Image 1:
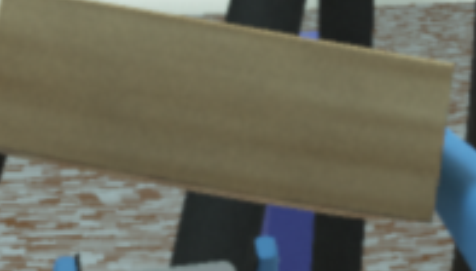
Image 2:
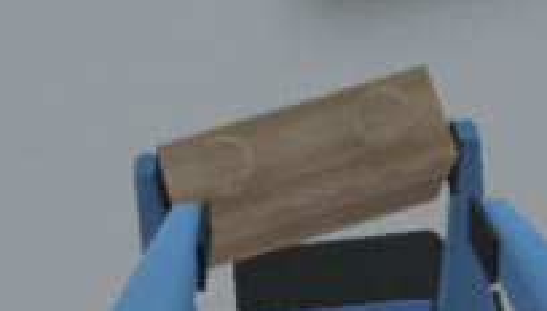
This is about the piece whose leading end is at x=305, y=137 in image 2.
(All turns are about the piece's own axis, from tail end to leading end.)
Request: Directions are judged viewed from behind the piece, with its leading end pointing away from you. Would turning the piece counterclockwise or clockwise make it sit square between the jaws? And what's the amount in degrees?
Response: Counterclockwise, 11.2 degrees

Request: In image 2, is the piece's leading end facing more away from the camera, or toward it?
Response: Toward

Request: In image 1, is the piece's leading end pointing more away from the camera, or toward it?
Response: Away

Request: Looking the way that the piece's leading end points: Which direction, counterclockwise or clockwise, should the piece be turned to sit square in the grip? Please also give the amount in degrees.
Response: Counterclockwise, 11.2 degrees
